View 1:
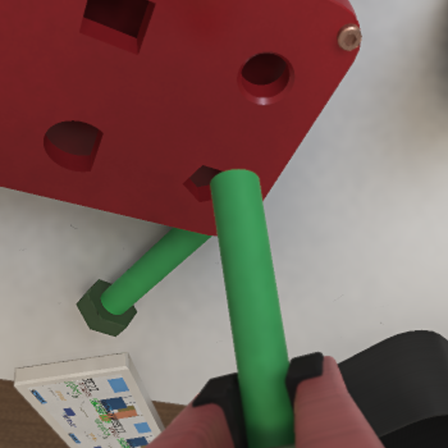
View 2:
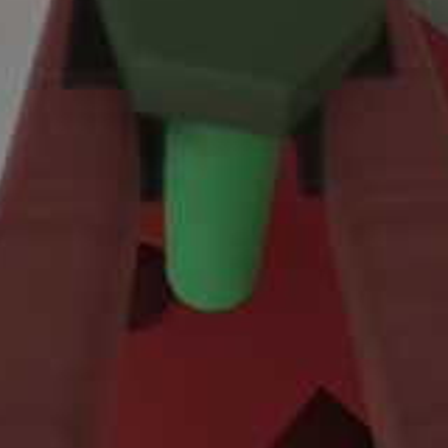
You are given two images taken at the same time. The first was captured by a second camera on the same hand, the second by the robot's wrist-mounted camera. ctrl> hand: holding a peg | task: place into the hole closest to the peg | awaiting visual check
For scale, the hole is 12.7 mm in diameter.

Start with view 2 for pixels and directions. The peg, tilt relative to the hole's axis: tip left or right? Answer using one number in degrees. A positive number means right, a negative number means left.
-3.6
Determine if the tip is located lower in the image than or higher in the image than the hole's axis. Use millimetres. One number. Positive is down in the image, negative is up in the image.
-0.6
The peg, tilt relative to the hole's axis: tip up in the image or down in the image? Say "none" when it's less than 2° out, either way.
Down
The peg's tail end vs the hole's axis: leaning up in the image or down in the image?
Up
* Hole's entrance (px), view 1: (266, 79)
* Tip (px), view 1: (234, 182)
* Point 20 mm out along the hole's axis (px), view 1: (278, 133)
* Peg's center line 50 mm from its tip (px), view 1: (267, 391)
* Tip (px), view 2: (211, 266)
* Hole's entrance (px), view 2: (134, 281)
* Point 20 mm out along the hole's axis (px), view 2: (120, 275)
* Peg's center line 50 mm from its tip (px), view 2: (226, 89)
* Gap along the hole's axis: 31.3 mm
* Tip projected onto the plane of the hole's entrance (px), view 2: (219, 277)
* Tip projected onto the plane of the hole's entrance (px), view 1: (219, 94)
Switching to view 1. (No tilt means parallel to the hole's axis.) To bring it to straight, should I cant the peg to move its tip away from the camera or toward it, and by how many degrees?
Tip away from the camera, 15.9°
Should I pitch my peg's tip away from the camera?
Yes.
